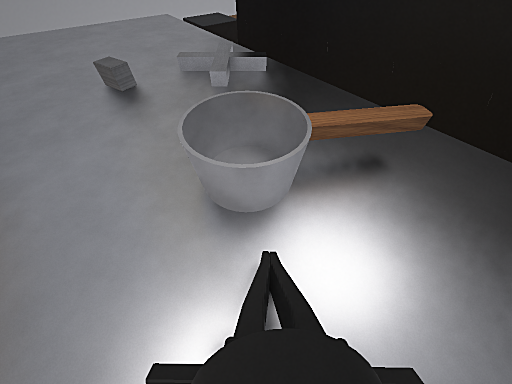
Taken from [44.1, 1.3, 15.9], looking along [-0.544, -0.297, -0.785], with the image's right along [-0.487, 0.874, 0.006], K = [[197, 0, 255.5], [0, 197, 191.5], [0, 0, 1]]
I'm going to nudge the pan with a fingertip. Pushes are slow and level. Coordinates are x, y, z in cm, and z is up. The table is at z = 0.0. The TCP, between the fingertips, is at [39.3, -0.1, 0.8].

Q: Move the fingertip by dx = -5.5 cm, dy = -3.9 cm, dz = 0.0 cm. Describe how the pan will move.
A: It slides along with almost no turn.

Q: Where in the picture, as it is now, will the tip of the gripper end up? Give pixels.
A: [258, 194]

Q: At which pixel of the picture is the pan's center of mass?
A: [255, 154]

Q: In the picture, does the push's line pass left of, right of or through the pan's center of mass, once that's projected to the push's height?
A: Through it

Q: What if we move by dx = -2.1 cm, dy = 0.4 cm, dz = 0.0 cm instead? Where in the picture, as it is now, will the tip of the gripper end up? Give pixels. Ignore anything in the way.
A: [285, 244]

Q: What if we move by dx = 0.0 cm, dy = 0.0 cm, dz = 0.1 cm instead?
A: [269, 264]
